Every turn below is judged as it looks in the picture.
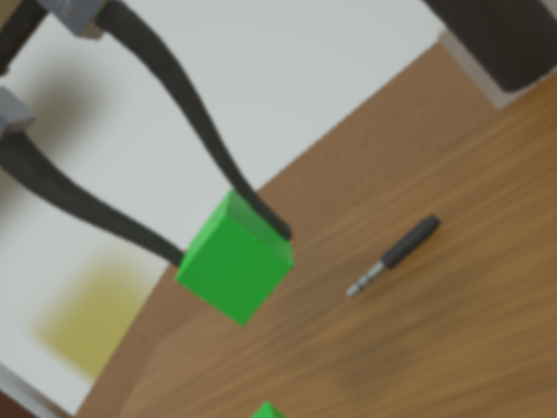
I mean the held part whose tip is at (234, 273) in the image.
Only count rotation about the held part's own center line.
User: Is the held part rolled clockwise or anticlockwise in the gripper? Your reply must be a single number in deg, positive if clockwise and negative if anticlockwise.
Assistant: -7.7
